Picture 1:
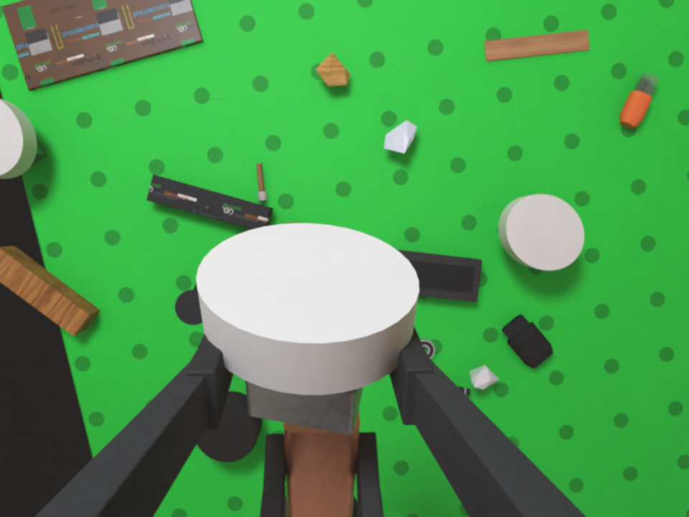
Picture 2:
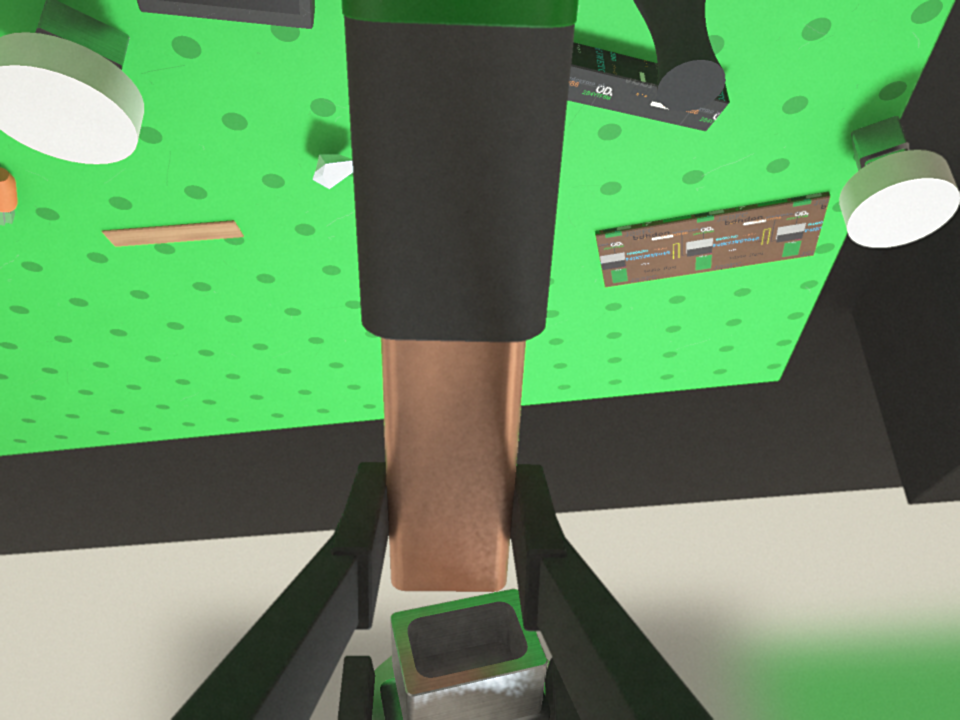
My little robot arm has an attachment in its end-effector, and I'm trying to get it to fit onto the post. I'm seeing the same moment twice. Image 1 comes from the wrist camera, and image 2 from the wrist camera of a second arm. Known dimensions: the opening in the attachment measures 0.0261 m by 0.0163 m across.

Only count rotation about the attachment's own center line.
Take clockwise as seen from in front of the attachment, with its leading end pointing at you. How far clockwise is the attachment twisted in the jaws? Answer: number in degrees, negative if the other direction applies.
-14

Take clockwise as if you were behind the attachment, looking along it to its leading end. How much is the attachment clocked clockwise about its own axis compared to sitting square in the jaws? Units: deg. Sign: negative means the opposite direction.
14

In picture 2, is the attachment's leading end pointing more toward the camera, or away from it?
toward
